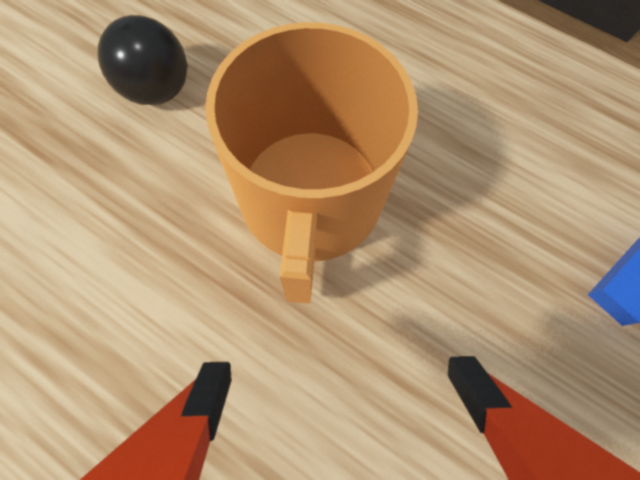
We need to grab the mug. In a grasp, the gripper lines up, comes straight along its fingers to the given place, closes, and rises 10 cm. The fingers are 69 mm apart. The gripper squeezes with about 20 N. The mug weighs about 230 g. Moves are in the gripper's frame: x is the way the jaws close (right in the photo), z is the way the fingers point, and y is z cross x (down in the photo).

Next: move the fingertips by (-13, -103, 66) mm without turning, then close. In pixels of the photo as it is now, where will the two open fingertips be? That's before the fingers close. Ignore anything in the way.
(212, 54) and (381, 55)

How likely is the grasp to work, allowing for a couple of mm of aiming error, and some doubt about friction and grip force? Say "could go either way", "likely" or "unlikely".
unlikely
